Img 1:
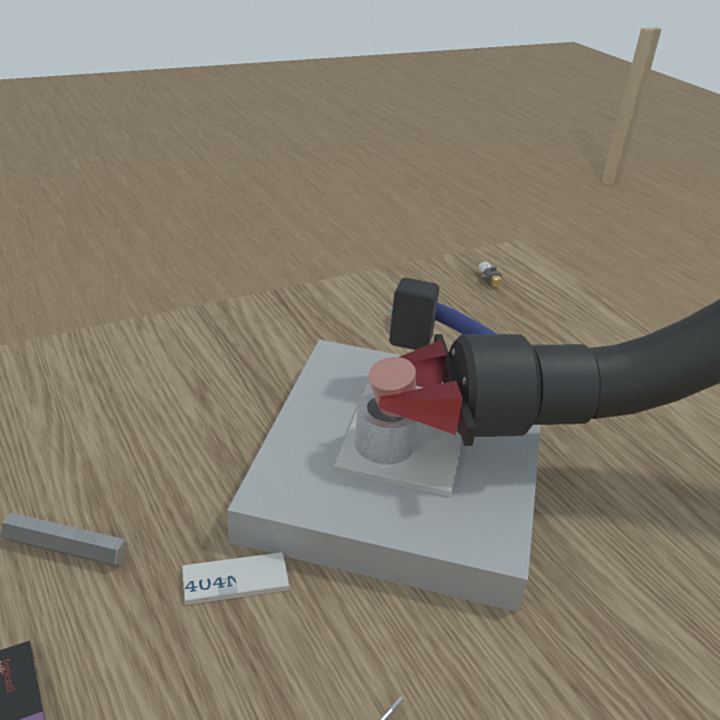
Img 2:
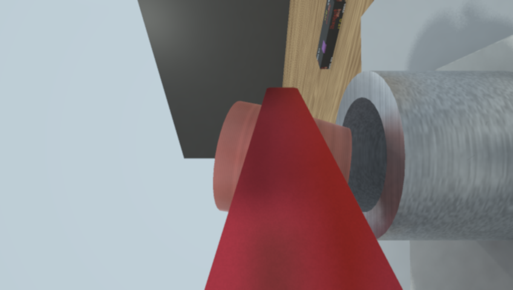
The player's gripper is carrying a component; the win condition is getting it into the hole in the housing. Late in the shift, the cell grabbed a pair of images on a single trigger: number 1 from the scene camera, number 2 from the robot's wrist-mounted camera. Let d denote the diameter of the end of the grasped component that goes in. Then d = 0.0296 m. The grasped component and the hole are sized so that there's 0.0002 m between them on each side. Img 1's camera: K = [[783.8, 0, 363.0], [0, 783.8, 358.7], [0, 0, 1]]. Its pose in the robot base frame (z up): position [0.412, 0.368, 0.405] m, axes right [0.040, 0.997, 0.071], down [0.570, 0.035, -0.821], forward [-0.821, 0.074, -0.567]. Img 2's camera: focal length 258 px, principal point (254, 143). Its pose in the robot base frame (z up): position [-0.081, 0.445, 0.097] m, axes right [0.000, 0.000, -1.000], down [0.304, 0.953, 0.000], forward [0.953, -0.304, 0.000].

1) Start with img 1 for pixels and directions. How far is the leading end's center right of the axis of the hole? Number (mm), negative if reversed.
5.2
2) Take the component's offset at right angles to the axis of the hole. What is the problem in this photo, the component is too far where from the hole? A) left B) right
B
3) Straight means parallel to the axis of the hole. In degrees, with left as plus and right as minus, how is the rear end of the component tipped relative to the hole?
+10°
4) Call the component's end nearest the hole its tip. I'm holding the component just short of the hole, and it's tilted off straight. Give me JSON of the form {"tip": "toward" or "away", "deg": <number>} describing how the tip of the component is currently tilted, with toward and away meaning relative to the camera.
{"tip": "away", "deg": 10}
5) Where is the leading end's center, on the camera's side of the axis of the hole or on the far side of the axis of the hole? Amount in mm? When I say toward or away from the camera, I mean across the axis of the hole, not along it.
Camera's side, 0.1 mm
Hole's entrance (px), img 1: (388, 408)
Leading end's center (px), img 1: (396, 403)
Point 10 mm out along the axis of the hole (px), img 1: (389, 396)
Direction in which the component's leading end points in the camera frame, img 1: [0.13, 0.72, 0.68]
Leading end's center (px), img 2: (341, 173)
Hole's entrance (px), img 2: (358, 154)
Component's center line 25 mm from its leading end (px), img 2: (249, 158)
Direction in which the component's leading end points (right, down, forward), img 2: [0.97, 0.15, -0.20]
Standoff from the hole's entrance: 4.8 mm
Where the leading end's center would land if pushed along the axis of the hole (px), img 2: (359, 173)
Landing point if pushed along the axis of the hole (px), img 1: (395, 409)
